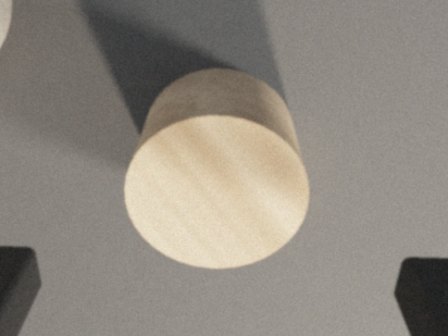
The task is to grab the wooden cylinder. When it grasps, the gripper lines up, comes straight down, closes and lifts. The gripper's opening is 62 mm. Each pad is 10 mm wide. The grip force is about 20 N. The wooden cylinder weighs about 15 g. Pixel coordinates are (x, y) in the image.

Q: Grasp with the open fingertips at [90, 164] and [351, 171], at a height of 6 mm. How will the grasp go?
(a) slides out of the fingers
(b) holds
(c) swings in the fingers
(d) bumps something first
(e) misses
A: b
